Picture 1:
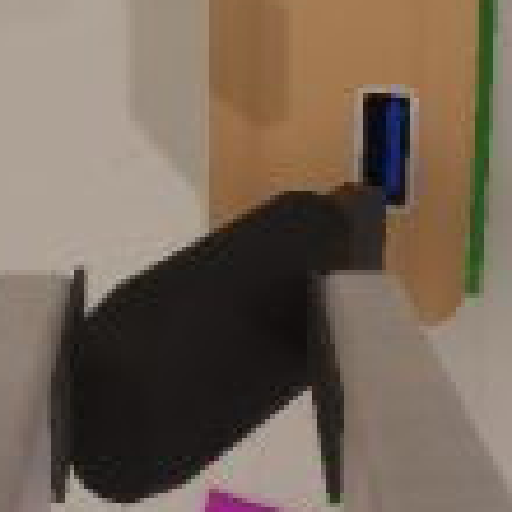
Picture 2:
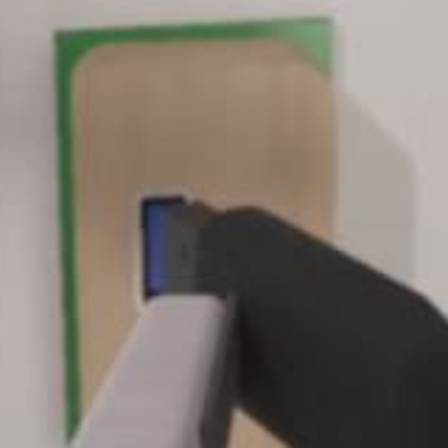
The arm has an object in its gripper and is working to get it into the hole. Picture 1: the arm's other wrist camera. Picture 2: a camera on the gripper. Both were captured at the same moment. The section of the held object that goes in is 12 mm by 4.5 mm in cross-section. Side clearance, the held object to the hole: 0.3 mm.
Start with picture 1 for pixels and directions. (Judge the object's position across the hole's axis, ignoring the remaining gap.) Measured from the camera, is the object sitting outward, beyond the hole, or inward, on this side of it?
Outward

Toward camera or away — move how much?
4.6 mm toward the camera.

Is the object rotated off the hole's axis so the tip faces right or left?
right

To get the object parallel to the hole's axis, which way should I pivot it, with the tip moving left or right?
left

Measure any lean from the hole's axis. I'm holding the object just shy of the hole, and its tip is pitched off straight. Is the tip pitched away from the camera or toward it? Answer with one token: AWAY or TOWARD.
TOWARD

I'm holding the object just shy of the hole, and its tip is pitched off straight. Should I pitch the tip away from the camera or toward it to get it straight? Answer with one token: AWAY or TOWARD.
AWAY

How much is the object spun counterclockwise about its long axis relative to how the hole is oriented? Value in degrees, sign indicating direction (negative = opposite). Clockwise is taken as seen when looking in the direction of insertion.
0
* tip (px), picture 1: (365, 241)
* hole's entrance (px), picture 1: (385, 150)
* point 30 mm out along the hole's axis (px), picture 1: (360, 241)
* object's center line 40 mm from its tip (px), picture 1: (145, 390)
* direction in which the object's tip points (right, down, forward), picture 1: [0.50, -0.16, 0.85]
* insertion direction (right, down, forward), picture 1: [0.17, -0.18, 0.97]
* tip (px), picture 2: (181, 260)
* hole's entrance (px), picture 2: (164, 250)
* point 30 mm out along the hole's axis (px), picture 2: (188, 355)
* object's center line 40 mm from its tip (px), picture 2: (399, 404)
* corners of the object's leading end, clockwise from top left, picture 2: (159, 205), (200, 198), (202, 314), (161, 322)
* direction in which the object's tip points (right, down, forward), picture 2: [-0.53, -0.15, 0.83]
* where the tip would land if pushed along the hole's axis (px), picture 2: (168, 210)
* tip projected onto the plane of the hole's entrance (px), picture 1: (379, 190)

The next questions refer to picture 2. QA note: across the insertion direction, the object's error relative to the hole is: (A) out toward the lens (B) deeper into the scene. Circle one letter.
A
